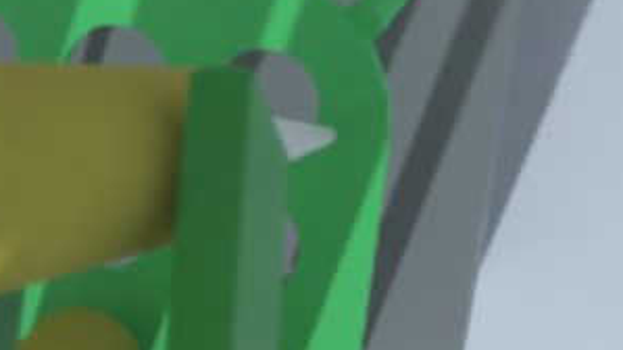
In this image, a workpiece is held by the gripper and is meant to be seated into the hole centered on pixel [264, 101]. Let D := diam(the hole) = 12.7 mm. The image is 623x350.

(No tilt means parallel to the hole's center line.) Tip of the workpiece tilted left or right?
Right

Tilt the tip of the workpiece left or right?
Left

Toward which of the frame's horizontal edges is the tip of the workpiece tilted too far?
Toward the bottom edge

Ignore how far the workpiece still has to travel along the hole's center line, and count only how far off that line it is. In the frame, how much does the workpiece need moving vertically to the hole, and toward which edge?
3.6 mm, toward the top edge

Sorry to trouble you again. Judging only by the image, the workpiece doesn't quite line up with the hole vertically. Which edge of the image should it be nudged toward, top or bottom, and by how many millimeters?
Top, 3.6 mm

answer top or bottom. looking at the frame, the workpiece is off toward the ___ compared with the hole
bottom

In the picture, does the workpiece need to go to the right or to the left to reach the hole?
It needs to go to the left.

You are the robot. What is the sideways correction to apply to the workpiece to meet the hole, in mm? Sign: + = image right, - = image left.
-7.7 mm
